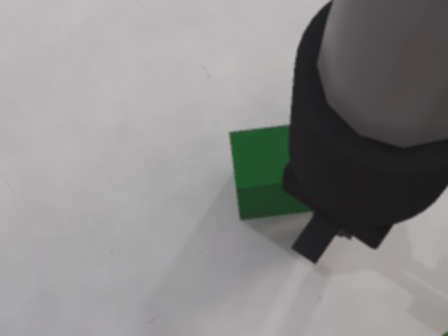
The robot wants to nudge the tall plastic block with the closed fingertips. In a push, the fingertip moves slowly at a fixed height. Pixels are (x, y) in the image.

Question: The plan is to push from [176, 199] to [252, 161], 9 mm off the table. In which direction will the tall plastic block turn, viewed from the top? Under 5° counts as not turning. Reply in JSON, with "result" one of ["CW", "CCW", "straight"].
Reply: {"result": "CW"}
